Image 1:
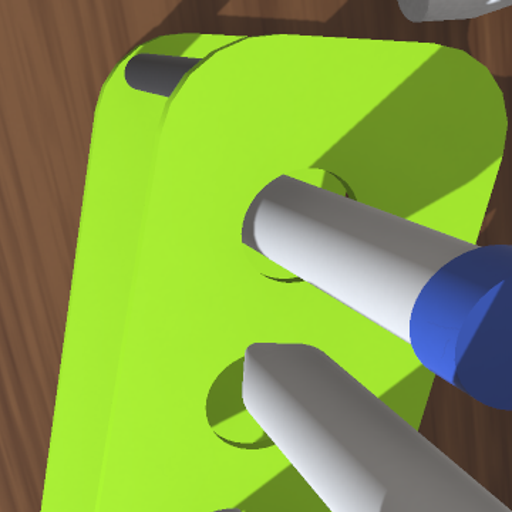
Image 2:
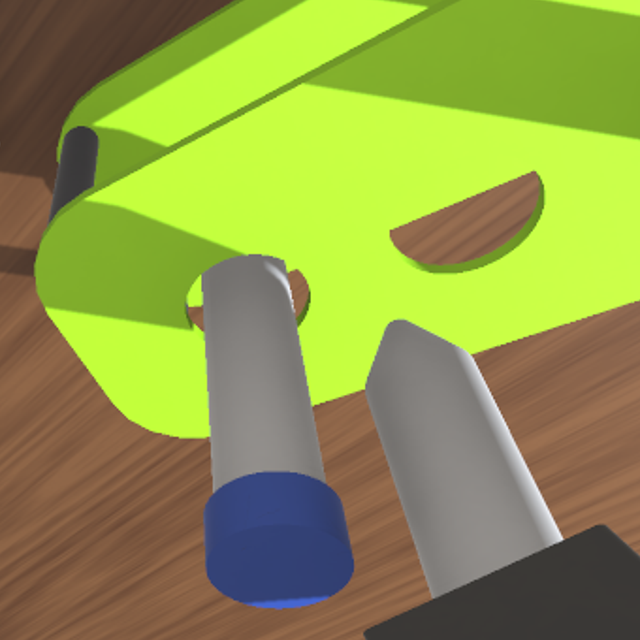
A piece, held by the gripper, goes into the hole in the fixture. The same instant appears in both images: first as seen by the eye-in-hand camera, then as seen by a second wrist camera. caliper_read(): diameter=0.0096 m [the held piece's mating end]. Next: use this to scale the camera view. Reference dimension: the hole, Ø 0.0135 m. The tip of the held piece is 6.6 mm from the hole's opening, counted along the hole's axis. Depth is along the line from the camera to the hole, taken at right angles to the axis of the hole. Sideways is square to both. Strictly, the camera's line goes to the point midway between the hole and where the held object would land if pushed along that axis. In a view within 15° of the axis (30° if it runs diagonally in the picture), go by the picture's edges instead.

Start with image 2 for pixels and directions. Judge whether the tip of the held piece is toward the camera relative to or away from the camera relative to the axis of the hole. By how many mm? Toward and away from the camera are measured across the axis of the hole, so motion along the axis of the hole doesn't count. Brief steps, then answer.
Image 2: tip at (397, 328), hole at (464, 217)
Image 1: tip at (255, 352), hole at (259, 401)
Let g be the gap along the axis, d the offset away from image 2's camera, and s the offset to the right in image 2
s ≈ -9.0 mm
In image 2 it looks 7.5 mm out along the axis: 0.57 g + 0.82 d + 0.06 s = 7.5
In image 1 it looks -4.4 mm out along the axis: 0.56 g - 0.63 d + 0.54 s = -4.4
Solving: g = 6.7 mm, d = 5.2 mm
Answer: away, 5.2 mm
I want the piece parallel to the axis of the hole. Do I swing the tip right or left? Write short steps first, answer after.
Tip at (397, 328)
30 mm back along its center line: (491, 557)
If it were straight, that would be at (473, 561)
The difference has a component of 18.6 px right
At about 14.84 px/mm, that's 18.6 / 14.84 = 1.3 mm
Its tail end leans asin(1.3 / 30) = 2° that way, so its tip points left
Answer: right
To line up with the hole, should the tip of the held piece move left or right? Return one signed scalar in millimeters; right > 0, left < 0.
+9.0
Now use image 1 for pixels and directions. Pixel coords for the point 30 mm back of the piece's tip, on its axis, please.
(405, 503)
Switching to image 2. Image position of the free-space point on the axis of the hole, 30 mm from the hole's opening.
(566, 422)
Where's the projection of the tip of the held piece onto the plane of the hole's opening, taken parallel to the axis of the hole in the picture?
(385, 291)
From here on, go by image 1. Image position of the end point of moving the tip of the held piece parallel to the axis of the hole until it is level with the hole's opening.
(232, 332)
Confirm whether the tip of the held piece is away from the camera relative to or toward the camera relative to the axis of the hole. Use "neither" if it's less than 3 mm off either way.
toward
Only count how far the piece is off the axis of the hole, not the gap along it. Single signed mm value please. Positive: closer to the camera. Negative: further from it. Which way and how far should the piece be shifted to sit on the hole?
-9.7
